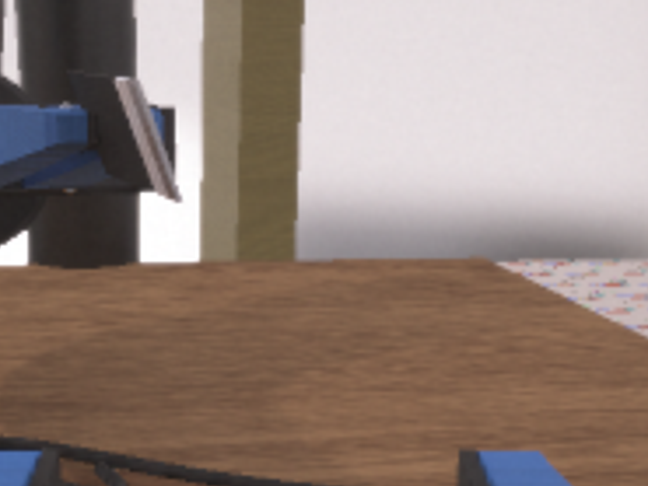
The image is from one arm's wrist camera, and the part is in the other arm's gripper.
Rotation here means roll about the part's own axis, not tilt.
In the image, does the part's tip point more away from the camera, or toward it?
toward

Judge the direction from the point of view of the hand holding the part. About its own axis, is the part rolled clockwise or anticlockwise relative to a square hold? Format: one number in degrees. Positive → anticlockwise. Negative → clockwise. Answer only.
-21

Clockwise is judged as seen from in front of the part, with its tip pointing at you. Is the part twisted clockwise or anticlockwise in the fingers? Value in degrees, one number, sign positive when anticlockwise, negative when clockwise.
21
